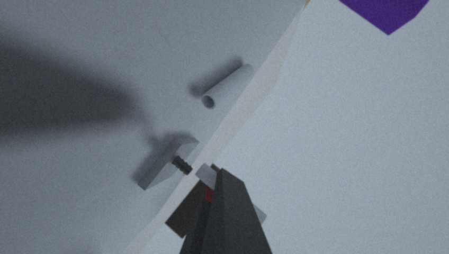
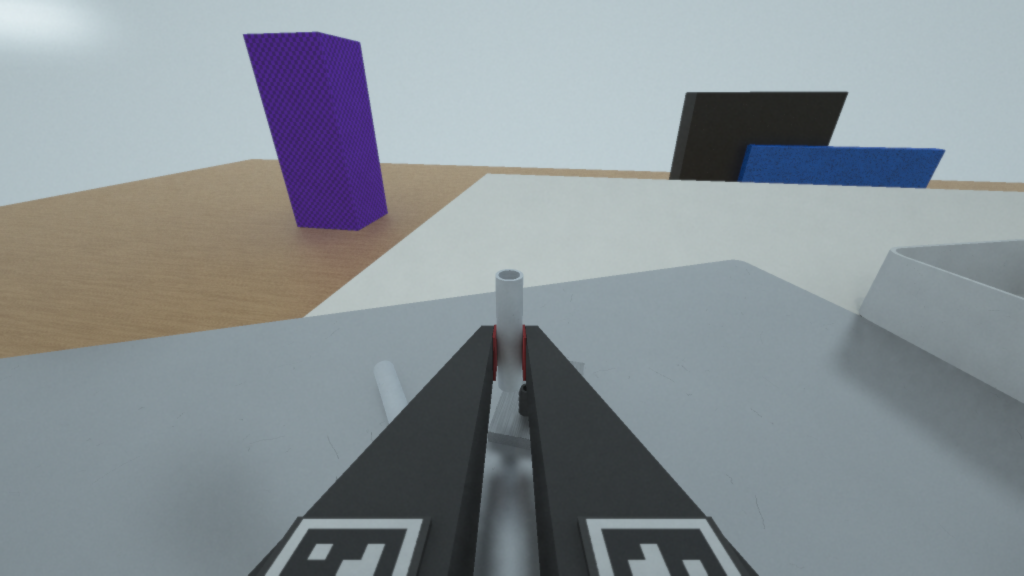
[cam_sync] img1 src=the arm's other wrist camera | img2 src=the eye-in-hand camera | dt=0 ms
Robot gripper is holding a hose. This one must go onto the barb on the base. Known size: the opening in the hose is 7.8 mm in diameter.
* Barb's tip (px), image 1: (190, 172)
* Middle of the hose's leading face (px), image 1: (199, 168)
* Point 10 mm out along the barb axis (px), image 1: (201, 182)
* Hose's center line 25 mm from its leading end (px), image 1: (229, 193)
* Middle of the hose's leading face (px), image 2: (509, 384)
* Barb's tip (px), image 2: (527, 388)
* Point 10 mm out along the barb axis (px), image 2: (527, 369)
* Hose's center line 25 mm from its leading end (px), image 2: (509, 335)
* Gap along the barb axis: 3.7 mm
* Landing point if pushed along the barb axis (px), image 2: (509, 390)
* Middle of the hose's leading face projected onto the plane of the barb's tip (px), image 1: (195, 164)

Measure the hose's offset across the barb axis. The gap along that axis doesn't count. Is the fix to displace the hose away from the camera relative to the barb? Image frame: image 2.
Yes

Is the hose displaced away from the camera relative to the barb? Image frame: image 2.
No
